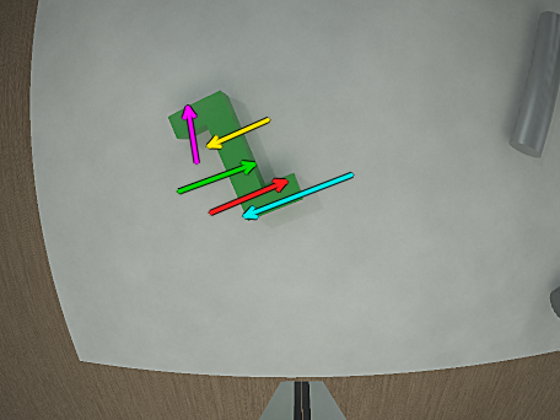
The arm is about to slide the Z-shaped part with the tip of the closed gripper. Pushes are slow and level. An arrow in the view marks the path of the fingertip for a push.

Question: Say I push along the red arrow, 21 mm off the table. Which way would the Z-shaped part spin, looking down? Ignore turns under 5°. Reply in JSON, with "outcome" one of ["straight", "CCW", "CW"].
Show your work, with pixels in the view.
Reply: The push goes from [211, 212] to [285, 181].
In the view, it goes mostly right.
The center of mass is at [237, 155].
The push's line passes below the center of mass.
Pushing right, below the center of mass, turns it counterclockwise.
Answer: {"outcome": "CCW"}
